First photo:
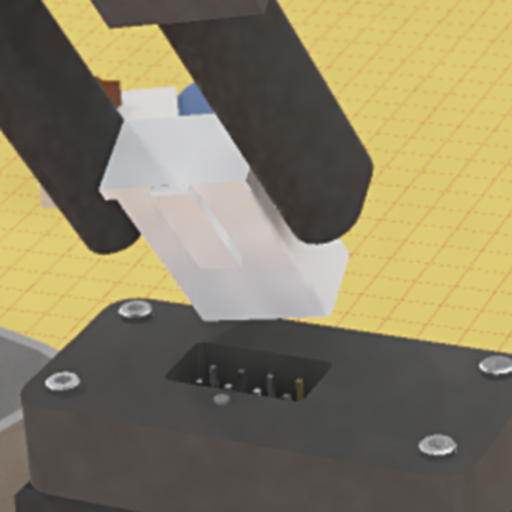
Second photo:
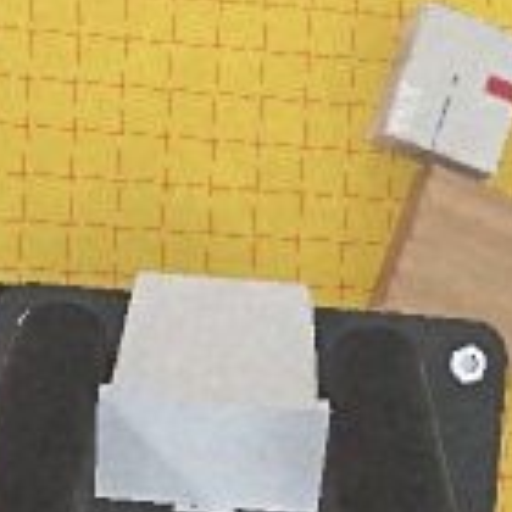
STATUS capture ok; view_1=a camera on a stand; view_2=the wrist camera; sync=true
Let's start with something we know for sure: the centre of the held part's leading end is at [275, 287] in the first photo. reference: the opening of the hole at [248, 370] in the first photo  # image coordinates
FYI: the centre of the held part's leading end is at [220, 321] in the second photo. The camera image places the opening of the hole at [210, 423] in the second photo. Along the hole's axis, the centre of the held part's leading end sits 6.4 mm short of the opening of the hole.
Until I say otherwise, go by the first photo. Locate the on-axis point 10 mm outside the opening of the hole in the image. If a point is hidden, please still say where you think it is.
[243, 303]
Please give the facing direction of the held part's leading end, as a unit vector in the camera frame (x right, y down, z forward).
[0.44, 0.58, 0.68]
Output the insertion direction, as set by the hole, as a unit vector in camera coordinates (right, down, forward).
[0.09, 0.88, 0.46]
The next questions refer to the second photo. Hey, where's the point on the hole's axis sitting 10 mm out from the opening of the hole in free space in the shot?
[227, 428]
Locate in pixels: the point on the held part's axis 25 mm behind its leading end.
[211, 431]
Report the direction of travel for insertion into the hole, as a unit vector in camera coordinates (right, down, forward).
[-0.15, -0.03, 0.99]
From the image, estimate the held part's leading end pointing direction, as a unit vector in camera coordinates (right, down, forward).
[0.07, -0.48, 0.87]
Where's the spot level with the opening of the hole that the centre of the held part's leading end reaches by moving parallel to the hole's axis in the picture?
[209, 322]
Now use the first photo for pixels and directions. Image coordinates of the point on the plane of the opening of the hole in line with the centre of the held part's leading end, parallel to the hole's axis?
[278, 329]
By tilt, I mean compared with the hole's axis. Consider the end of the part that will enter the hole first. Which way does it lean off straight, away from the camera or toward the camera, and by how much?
Away from the camera, 22°
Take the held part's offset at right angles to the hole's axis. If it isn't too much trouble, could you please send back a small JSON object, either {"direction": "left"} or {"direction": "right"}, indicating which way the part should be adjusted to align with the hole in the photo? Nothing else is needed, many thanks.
{"direction": "left"}
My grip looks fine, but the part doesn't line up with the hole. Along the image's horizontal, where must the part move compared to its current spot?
To the left of it.
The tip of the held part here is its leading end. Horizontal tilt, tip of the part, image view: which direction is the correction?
Left
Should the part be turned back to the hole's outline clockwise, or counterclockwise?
clockwise
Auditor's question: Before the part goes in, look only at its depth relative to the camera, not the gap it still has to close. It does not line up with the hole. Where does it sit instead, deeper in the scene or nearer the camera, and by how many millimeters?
Deeper in the scene, 11.2 mm
